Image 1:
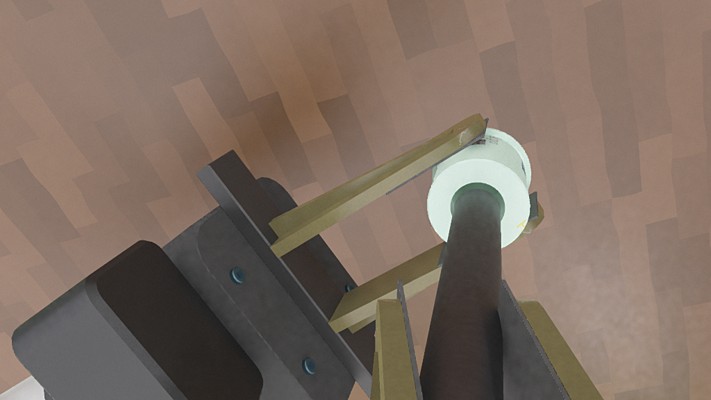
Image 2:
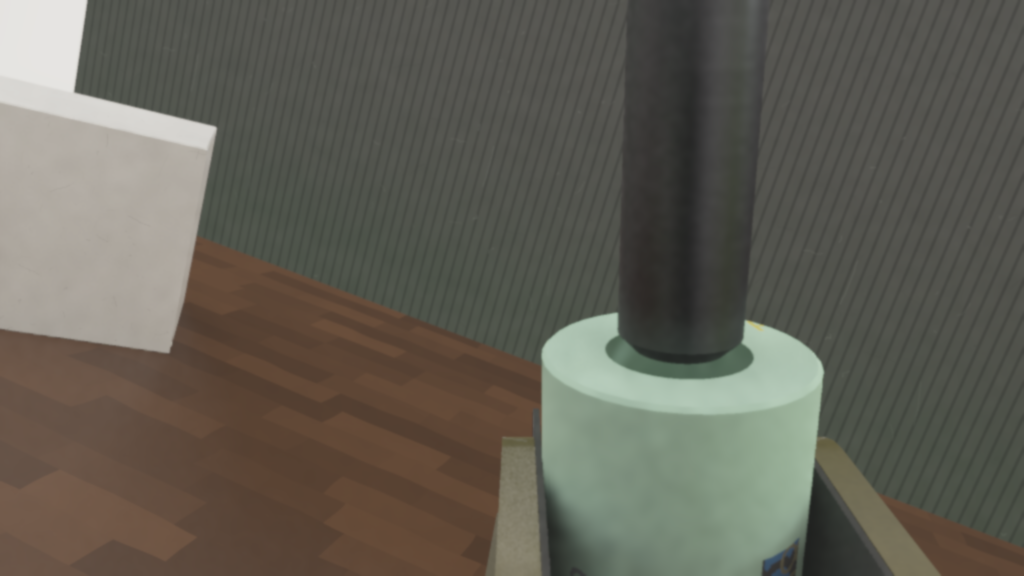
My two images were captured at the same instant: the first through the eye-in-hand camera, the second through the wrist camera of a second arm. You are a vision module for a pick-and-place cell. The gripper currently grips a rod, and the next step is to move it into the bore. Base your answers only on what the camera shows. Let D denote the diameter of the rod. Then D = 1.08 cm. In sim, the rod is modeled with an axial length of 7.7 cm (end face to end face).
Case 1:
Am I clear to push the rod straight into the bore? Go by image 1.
Yes. It's lined up and straight, so push it straight in.
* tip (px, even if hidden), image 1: [477, 208]
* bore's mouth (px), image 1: [477, 207]
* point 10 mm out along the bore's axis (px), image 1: [475, 223]
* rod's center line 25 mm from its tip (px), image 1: [473, 253]
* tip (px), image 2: [678, 347]
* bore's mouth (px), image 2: [678, 351]
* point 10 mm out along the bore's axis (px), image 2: [683, 240]
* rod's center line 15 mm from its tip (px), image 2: [687, 177]
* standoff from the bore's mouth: 0 mm
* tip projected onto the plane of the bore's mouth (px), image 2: [678, 351]
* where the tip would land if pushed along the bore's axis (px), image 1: [477, 208]
